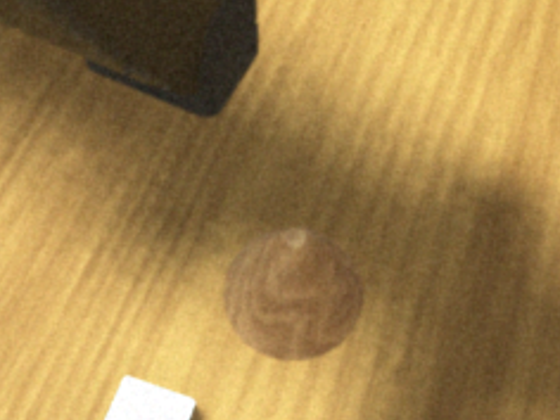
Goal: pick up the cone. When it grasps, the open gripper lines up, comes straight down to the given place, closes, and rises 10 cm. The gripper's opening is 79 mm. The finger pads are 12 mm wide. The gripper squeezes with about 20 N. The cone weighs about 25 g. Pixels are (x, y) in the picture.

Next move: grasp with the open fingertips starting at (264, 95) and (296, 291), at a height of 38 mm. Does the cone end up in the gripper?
Yes
